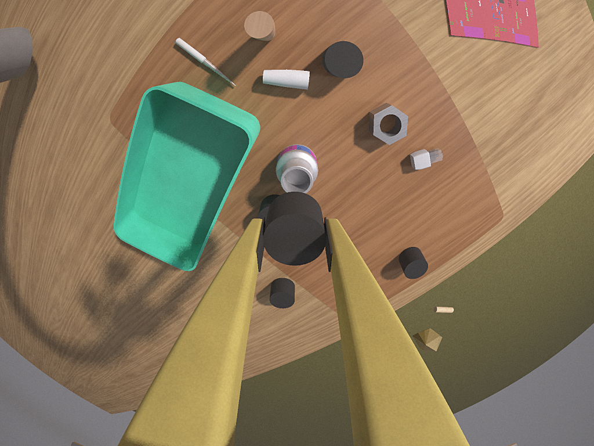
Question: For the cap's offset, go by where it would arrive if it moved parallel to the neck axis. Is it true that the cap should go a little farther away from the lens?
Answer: Yes

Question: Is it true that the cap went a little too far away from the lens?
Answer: No
